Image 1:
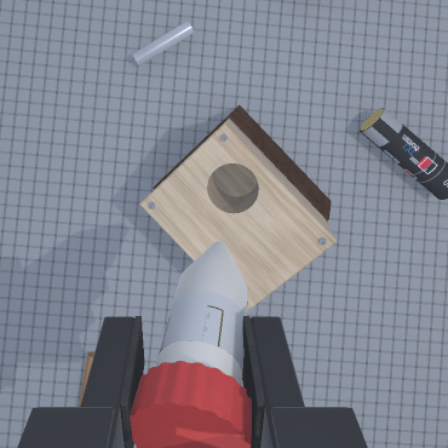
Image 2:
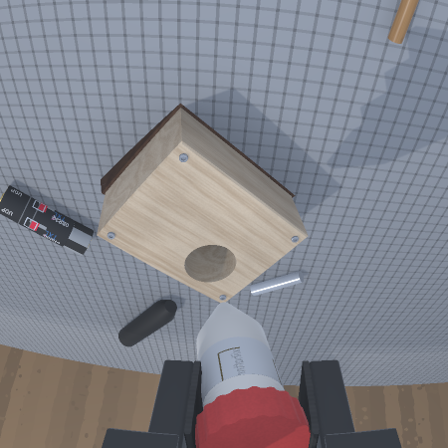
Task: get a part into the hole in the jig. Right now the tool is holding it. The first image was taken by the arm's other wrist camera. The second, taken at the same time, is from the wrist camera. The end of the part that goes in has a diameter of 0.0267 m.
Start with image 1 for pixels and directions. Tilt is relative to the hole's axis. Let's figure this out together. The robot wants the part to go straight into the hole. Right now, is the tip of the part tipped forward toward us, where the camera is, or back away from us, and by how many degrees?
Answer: Forward toward us, 17 degrees.
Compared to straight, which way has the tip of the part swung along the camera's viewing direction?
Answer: Toward the camera
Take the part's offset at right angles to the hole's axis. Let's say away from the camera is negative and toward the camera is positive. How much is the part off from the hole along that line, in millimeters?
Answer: -15.8 mm
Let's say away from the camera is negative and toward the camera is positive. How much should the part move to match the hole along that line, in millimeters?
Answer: +15.8 mm
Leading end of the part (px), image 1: (219, 247)
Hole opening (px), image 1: (232, 188)
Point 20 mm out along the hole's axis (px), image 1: (230, 198)
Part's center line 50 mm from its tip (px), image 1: (202, 348)
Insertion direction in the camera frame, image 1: [0.17, -0.17, 0.97]
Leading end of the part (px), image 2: (223, 308)
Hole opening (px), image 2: (210, 264)
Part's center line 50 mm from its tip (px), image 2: (241, 388)
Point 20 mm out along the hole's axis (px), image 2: (214, 291)
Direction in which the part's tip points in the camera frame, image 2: [-0.17, -0.31, 0.94]
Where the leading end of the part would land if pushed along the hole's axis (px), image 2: (213, 242)
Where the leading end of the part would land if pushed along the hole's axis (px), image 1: (227, 215)
